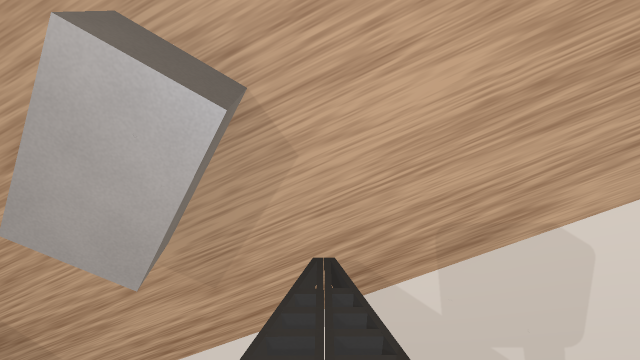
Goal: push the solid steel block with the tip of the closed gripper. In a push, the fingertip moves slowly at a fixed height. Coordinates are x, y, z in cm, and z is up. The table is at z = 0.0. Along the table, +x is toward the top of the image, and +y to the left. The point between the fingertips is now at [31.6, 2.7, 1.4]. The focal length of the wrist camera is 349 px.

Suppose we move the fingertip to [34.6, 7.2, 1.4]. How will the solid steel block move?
It slides along with almost no turn.

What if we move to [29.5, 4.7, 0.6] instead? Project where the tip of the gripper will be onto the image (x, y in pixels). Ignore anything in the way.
[265, 300]

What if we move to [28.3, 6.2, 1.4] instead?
[223, 341]
